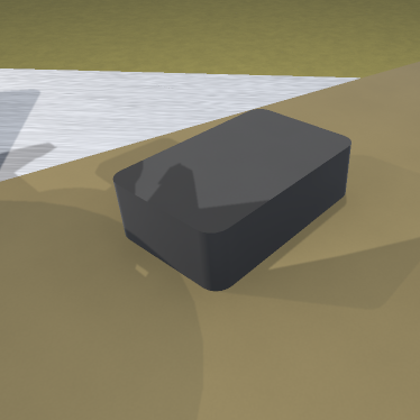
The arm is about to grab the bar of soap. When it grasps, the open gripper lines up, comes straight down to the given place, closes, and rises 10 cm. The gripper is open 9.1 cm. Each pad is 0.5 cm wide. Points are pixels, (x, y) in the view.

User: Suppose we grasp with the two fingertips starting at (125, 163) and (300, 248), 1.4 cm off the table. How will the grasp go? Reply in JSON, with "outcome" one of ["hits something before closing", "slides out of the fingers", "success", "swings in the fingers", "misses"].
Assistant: {"outcome": "success"}
